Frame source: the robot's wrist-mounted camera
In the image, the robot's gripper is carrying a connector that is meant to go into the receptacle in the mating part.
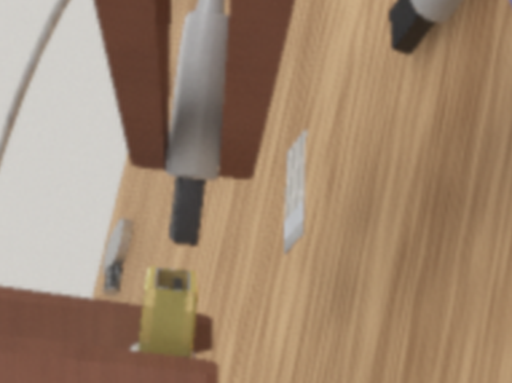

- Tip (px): (182, 241)
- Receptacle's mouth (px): (172, 279)
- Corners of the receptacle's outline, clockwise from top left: (157, 268), (187, 271), (187, 290), (156, 287)
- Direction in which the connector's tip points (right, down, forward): [-0.12, 0.99, 0.02]
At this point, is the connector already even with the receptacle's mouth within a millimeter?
Yes
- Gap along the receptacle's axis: 0.8 mm
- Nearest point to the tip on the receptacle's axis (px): (172, 274)
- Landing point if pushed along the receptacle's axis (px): (182, 245)
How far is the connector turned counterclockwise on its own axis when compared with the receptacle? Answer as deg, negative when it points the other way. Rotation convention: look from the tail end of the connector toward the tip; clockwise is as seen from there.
5
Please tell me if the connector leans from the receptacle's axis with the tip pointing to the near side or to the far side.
Near side
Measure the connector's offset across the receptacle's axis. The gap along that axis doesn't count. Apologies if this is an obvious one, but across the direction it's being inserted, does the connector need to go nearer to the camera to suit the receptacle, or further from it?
nearer
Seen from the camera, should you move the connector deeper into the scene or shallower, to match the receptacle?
Shallower
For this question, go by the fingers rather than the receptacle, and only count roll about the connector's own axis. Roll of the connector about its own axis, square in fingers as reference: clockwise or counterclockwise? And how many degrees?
Counterclockwise, 9 deg
